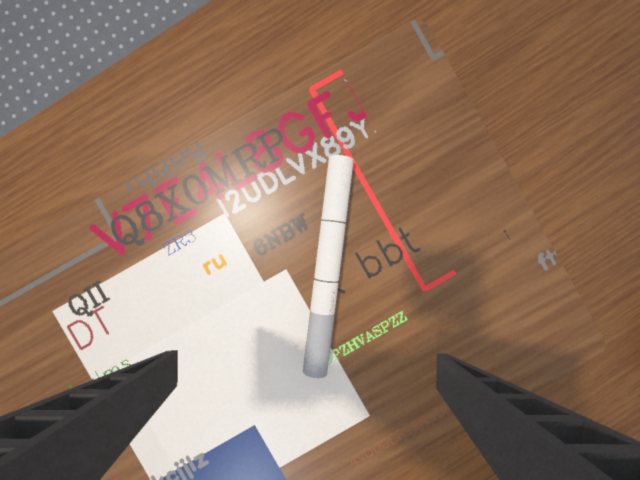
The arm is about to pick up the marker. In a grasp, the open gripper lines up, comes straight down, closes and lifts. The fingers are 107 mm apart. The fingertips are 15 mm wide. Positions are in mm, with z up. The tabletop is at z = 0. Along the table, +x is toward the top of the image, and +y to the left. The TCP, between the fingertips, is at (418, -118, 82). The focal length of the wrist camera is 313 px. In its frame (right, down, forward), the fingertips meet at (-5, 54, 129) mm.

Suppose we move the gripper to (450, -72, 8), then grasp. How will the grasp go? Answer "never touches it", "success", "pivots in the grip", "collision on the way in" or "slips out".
collision on the way in

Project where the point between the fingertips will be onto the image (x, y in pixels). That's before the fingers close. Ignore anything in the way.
(240, 271)
